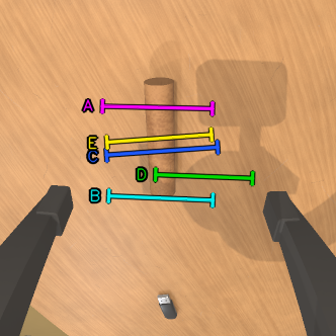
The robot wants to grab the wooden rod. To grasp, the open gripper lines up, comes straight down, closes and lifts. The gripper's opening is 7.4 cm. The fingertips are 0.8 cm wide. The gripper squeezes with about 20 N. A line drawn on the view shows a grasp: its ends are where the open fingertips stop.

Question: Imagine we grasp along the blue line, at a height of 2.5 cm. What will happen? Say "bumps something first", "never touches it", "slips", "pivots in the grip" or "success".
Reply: never touches it
